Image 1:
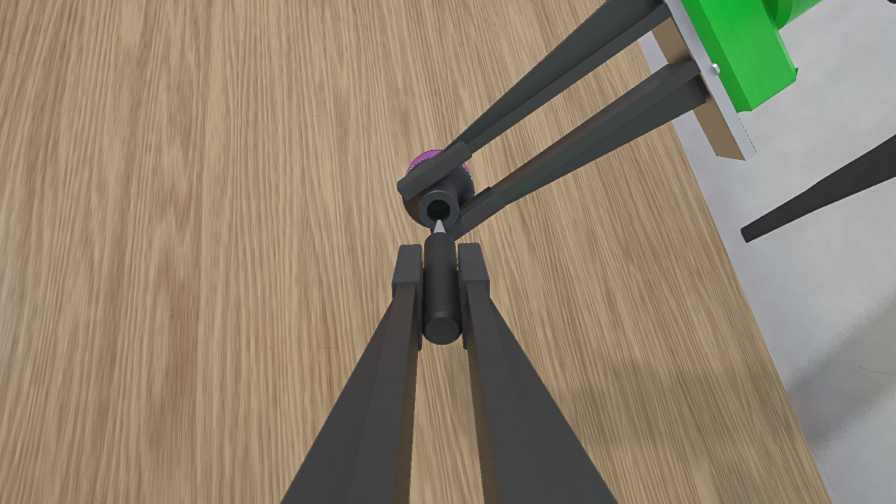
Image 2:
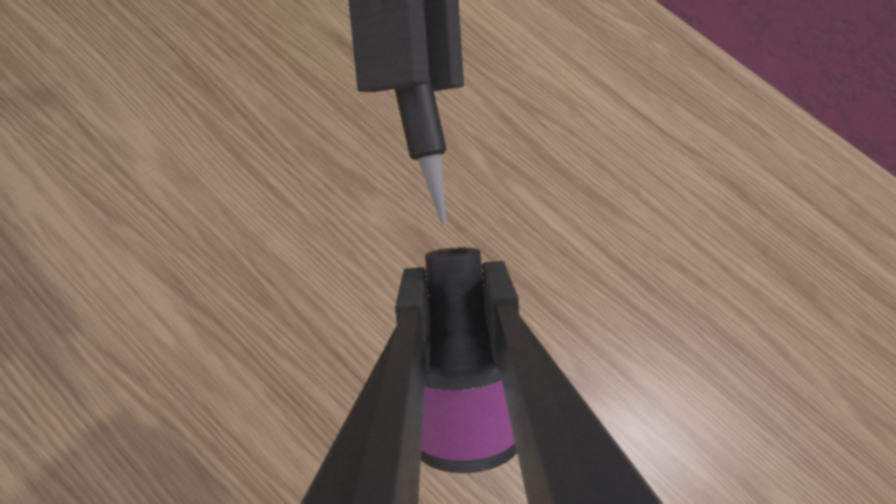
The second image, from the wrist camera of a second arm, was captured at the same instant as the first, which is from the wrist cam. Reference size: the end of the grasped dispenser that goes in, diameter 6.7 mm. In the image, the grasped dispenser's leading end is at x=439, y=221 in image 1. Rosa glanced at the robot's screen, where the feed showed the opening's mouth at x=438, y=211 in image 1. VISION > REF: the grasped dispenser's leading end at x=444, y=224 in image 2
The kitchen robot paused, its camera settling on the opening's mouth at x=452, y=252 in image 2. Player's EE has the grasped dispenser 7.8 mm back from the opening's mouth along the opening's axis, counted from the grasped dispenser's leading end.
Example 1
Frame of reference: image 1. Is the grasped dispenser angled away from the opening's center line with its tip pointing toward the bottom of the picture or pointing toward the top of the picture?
Up
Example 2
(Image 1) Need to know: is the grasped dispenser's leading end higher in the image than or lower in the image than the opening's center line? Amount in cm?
Lower, 0.20 cm
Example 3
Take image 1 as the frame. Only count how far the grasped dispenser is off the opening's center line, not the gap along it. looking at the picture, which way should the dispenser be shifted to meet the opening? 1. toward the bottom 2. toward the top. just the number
2
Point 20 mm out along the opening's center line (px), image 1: x=438, y=224
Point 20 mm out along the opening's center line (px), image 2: x=447, y=180
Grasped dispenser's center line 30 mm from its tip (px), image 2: x=420, y=118
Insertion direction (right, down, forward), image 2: [0.08, 0.98, 0.18]
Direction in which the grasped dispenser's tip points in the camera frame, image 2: [0.22, 0.97, 0.09]
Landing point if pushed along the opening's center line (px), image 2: x=446, y=252
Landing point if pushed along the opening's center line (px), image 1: x=439, y=216
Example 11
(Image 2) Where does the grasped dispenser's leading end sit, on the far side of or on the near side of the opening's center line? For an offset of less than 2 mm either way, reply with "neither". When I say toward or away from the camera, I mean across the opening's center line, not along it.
neither
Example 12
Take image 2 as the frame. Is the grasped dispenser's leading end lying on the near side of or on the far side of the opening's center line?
Far side
